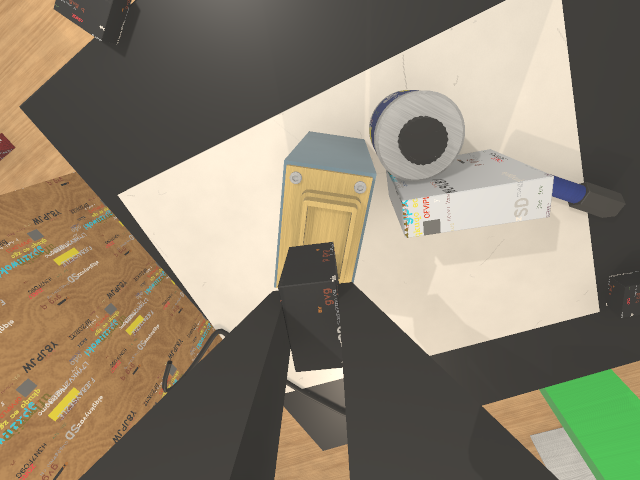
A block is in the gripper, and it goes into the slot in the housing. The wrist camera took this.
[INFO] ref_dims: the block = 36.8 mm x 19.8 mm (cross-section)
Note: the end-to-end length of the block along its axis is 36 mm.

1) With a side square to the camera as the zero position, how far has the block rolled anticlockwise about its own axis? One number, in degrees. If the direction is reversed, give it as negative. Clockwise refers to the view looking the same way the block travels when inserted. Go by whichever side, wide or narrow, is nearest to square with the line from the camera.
11

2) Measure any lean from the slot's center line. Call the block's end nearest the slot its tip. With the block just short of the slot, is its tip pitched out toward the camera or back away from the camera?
Back away from the camera

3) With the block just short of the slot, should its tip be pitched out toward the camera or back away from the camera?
Out toward the camera

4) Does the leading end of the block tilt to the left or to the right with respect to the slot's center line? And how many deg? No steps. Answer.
3° left

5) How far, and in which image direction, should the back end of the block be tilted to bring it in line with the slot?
3° to the left

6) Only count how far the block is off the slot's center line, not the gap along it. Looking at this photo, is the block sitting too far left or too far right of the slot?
It's sitting too far left.

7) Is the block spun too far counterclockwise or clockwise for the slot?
Counterclockwise

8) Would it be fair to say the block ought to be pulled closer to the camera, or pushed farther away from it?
pulled

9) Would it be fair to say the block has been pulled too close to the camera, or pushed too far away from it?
pushed
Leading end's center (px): [317, 280]
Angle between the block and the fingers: 0°
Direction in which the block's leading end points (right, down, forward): [0.02, -0.35, 0.94]
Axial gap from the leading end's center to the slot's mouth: 24.4 mm
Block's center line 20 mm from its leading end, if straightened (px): [313, 307]
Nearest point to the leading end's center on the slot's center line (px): [321, 268]
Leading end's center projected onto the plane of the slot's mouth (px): [320, 255]
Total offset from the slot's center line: 7.1 mm
